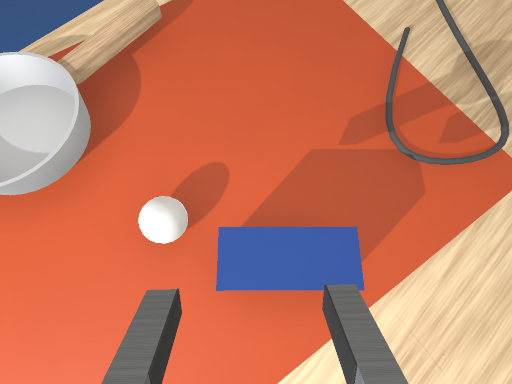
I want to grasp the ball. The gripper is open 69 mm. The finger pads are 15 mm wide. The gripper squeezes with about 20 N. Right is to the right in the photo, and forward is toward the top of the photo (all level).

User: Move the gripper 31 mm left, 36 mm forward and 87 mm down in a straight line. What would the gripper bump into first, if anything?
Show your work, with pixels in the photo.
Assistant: Path of the gripper's tip: (252, 298) to (213, 248)
Height above the table: 105 mm to 18 mm
After 43 mm, a finger hits the block at (285, 278).
Answer: The block
